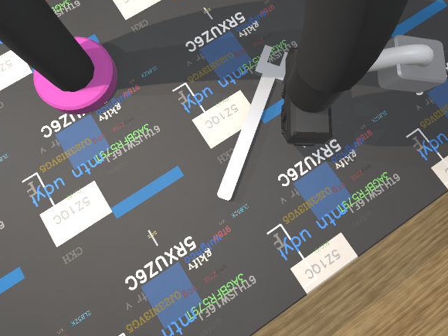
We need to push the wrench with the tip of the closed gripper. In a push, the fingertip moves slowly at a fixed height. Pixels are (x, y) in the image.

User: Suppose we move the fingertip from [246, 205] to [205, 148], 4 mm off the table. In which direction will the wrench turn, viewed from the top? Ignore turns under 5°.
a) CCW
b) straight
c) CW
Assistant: c
